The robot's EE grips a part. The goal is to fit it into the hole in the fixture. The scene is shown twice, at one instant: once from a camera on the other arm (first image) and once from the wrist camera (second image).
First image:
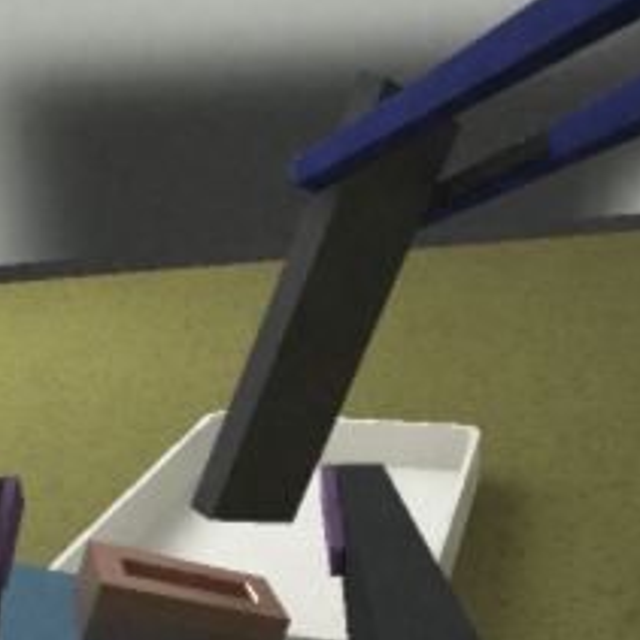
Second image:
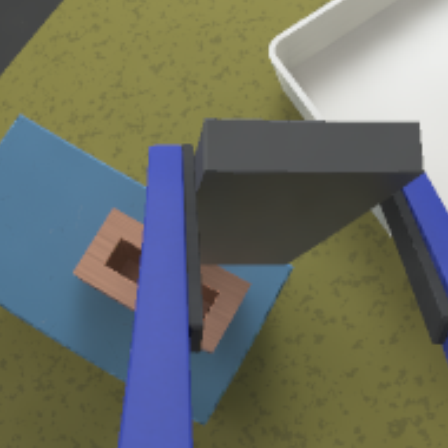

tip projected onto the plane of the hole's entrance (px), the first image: (225, 563)
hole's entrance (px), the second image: (161, 279)
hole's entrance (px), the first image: (189, 579)
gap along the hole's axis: 12.3 mm
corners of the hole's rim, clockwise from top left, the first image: (120, 557), (247, 583), (257, 601), (126, 574)
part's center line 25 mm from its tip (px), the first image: (283, 415)
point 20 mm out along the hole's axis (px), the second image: (161, 270)
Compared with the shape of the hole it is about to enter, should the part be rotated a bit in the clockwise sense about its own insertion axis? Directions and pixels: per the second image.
Yes
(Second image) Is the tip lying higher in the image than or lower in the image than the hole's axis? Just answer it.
higher
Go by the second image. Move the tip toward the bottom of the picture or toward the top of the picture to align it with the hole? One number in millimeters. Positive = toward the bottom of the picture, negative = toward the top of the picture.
5.6
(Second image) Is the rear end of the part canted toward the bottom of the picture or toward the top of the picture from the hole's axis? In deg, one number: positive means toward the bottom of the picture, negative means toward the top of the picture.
0.9
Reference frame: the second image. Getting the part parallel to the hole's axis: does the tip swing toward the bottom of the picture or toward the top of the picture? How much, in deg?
0.9° down
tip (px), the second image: (229, 251)
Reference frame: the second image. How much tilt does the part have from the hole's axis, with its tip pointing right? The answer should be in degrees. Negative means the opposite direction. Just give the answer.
-1.9
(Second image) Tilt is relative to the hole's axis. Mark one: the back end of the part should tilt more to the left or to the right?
left
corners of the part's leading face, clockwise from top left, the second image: (173, 236), (285, 238), (285, 265), (172, 264)
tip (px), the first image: (242, 516)
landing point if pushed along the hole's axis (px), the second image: (226, 258)
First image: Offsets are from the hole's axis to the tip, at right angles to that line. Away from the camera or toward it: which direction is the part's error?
Away from the camera.
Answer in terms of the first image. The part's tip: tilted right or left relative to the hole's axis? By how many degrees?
1.9° left
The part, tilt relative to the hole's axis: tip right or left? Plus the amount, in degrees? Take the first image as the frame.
1.9° left
